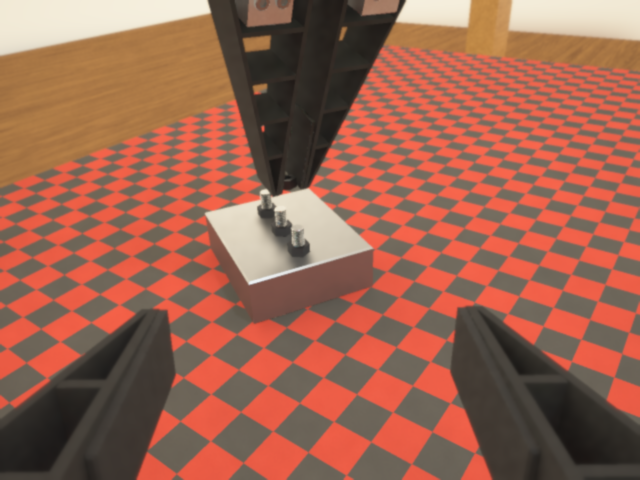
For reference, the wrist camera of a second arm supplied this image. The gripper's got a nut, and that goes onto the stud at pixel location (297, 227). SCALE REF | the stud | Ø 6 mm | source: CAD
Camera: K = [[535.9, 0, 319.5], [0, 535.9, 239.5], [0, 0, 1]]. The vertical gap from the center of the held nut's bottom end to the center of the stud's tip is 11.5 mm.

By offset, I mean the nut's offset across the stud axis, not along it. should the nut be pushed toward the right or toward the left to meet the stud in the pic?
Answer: toward the right
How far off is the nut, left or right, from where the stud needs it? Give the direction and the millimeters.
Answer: 4.1 mm left
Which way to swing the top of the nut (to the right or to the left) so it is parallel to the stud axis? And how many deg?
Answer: 0 degrees
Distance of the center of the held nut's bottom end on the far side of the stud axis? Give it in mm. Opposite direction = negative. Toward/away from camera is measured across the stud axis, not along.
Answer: +20.4
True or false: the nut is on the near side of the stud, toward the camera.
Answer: False
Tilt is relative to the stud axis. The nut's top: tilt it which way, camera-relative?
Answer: Toward the camera.
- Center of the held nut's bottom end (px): (286, 187)
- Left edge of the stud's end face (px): (291, 227)
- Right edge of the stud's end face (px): (303, 226)
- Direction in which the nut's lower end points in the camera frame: [0.05, 0.89, 0.44]
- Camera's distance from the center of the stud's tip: 25.5 cm
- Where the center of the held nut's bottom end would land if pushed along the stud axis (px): (287, 208)
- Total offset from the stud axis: 20.9 mm
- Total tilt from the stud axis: 5 degrees
